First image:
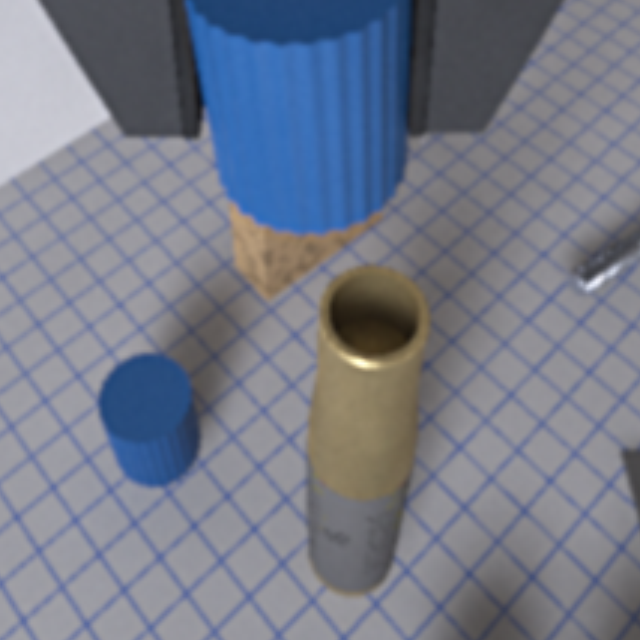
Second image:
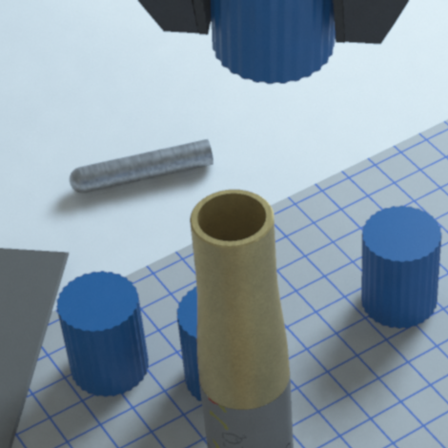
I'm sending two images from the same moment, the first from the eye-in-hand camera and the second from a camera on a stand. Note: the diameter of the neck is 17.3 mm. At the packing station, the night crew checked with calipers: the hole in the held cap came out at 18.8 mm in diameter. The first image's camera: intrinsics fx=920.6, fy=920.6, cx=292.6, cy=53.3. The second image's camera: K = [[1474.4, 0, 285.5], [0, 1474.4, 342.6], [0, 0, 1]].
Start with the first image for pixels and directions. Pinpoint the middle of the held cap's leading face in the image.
x=311, y=157
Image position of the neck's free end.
x=374, y=312
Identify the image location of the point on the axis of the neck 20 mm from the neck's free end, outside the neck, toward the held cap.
x=381, y=240
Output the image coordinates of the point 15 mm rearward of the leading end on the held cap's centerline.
x=304, y=65
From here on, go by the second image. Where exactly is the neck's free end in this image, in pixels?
x=231, y=216
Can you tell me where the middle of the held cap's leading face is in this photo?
x=273, y=42
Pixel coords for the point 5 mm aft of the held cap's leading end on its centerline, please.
x=273, y=21
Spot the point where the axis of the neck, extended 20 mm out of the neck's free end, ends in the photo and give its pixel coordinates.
x=225, y=142
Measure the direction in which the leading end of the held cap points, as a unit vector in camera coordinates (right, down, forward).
[-0.01, 0.61, 0.79]
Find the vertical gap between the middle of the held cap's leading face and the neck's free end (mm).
42.5
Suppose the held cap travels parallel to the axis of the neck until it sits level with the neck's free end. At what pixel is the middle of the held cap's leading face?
x=281, y=210
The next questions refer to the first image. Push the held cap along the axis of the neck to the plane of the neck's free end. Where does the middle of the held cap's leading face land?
x=311, y=331
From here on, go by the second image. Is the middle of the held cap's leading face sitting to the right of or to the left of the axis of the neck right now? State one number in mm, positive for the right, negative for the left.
+10.2
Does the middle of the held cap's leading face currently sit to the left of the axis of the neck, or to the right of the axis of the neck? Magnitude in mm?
10.2 mm right
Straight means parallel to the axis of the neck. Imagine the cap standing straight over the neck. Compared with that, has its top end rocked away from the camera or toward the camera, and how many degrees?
Toward the camera, 3 degrees.
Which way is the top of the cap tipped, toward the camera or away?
toward
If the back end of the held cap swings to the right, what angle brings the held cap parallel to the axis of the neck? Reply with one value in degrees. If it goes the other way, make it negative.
-2
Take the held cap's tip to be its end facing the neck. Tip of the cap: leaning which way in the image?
Left
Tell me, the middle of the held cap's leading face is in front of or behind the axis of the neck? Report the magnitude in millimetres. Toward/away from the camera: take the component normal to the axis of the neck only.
1.1 mm behind
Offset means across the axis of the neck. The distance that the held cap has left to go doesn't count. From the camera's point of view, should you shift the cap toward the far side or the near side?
The near side
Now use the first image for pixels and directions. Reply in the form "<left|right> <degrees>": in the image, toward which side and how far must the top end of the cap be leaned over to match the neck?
right 3
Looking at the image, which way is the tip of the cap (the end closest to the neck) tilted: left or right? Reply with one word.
right
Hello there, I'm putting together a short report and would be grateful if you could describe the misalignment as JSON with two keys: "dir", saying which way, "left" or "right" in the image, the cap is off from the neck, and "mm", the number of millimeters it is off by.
{"dir": "left", "mm": 9.4}
